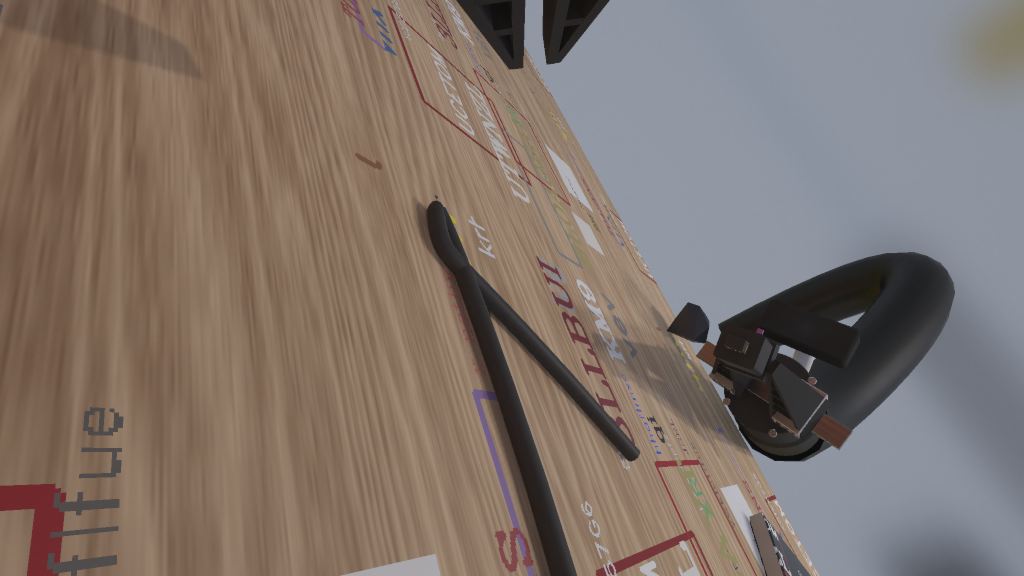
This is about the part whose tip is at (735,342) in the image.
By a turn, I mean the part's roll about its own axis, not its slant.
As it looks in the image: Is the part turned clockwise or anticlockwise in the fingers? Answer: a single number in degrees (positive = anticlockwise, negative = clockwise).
13
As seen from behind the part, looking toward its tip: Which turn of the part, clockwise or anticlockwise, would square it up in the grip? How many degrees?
13 deg anticlockwise
